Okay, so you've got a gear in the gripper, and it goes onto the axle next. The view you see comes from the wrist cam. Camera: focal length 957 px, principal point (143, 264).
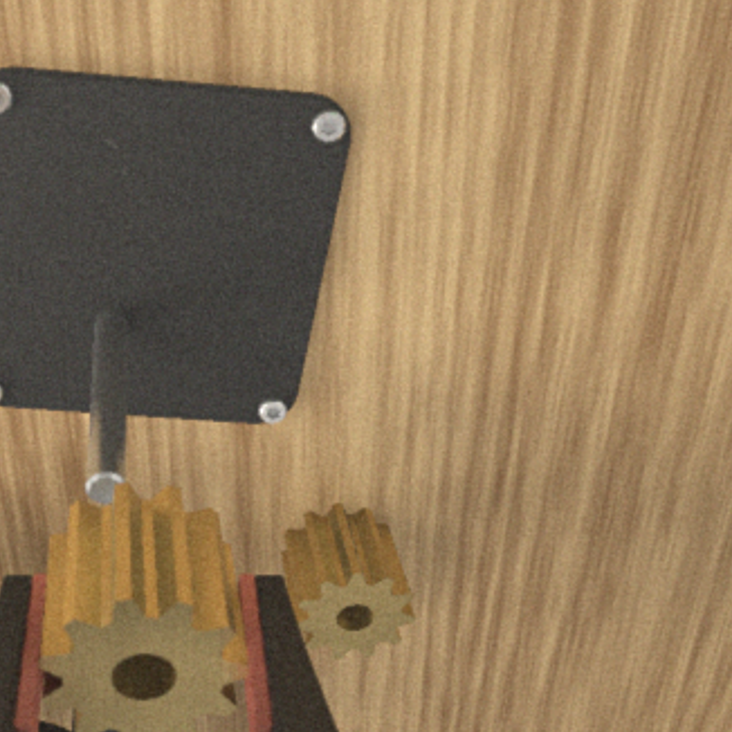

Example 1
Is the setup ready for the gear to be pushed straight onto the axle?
Not yet. Tilt the gear's back end 2° to the far side, pivoting on its leading end. Move the gear 5.4 mm left and 0.8 mm to the near side. Then slide it straight on.
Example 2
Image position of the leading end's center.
(139, 554)
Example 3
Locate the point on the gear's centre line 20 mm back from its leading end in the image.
(143, 657)
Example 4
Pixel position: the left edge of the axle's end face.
(89, 490)
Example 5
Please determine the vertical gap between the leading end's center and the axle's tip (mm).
13.5 mm
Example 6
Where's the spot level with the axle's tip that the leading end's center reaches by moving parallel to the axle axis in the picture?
(138, 494)
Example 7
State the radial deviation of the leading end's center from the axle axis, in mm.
5.5 mm
